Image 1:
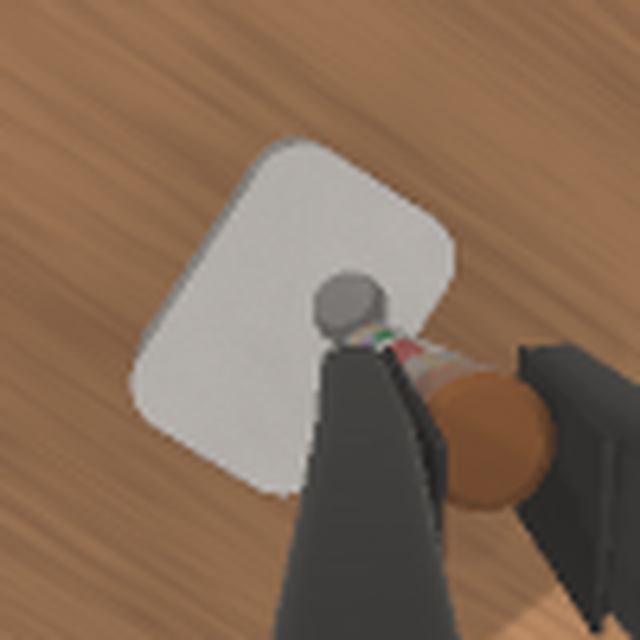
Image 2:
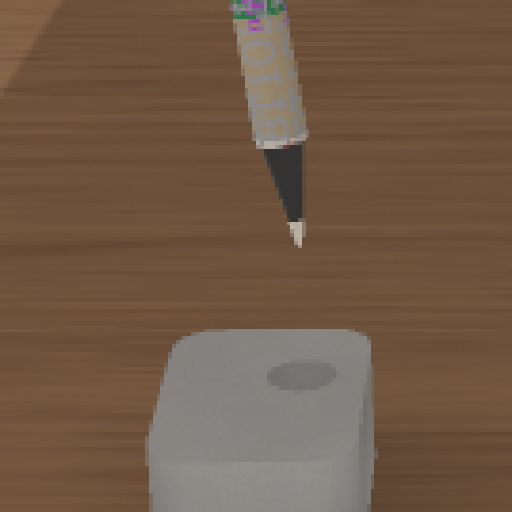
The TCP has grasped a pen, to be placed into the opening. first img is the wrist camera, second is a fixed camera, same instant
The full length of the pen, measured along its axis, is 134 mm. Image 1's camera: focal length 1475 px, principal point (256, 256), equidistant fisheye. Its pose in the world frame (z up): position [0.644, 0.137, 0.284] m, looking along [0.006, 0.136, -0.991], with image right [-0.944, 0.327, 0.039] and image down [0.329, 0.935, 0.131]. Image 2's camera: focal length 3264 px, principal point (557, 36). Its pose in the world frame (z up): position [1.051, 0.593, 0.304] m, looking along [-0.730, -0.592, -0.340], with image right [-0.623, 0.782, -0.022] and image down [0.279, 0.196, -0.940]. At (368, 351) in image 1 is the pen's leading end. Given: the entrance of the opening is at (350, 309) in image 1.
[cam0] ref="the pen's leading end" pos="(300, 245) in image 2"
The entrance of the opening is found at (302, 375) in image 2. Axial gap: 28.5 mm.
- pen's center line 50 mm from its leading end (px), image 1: (392, 370)
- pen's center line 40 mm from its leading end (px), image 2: (265, 46)
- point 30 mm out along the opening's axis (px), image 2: (294, 234)
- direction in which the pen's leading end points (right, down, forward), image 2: [0.14, 0.96, 0.25]
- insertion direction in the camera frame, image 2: [0.02, 0.94, 0.34]
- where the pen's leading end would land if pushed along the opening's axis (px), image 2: (307, 378)
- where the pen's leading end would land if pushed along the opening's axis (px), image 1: (350, 320)
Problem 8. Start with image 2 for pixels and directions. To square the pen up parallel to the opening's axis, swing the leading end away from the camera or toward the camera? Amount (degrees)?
away, 6°
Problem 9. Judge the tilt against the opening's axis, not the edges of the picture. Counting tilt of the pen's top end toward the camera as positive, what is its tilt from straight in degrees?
-6°
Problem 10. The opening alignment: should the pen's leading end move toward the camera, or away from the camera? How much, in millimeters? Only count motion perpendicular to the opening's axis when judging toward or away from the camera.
away, 1.7 mm
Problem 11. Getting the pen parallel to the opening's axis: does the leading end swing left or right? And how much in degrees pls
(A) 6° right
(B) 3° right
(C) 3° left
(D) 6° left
D
